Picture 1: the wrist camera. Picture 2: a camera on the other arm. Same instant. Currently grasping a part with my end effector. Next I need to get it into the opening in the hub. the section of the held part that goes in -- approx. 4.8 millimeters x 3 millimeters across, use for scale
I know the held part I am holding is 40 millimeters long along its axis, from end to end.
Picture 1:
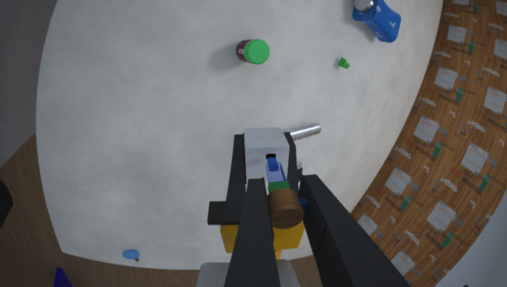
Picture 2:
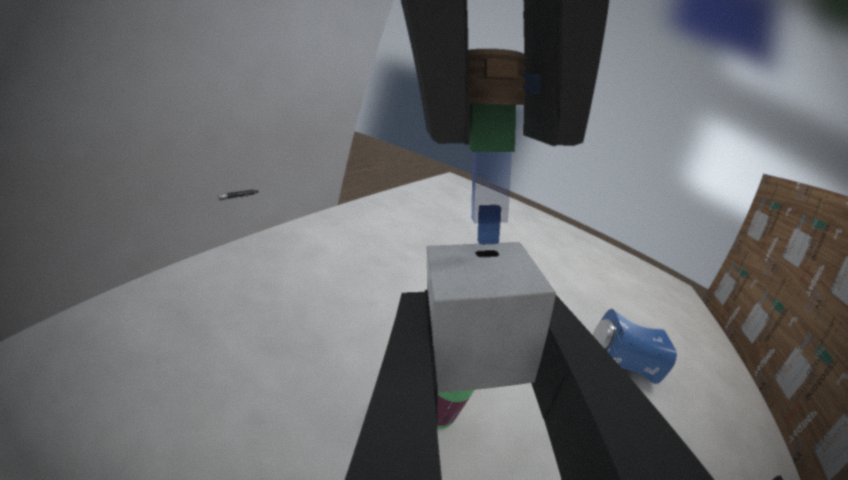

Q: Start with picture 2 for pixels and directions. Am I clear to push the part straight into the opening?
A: Yes. It's lined up and straight, so slide it straight in.

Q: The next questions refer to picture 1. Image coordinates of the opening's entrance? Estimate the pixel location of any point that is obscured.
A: x=270, y=156

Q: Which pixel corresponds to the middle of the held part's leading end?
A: x=271, y=159

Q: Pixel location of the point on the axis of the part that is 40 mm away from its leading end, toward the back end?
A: x=286, y=218

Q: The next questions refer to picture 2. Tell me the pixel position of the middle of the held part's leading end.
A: x=488, y=241

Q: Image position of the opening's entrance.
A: x=487, y=253

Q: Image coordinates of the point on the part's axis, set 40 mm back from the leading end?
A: x=492, y=54

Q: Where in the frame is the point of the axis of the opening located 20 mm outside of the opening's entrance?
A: x=491, y=166

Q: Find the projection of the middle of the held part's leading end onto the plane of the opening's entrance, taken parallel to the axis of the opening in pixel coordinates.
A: x=487, y=254

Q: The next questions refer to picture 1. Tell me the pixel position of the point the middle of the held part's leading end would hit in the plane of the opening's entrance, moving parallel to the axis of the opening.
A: x=270, y=156
